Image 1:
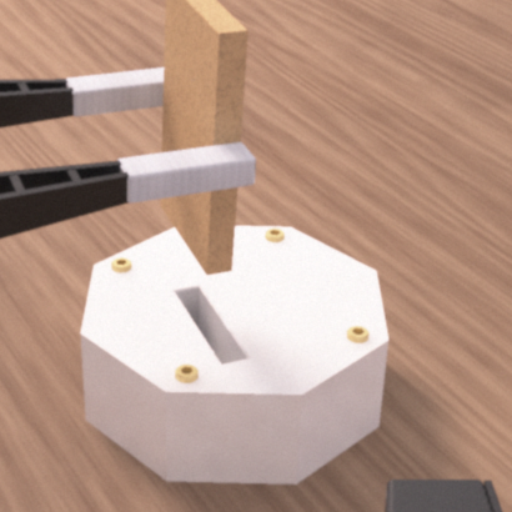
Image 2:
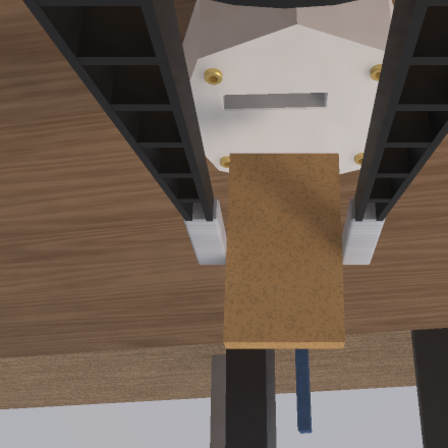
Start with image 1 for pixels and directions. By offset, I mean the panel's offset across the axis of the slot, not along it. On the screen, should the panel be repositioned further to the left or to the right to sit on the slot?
It should be repositioned further to the right.
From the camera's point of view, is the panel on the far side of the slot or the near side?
The far side
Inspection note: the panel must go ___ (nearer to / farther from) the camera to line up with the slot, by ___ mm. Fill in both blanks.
Nearer to, 1 mm
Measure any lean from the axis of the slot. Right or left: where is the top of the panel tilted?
right
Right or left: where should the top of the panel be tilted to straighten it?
left
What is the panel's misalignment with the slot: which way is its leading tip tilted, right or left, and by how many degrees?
Left, 2 degrees
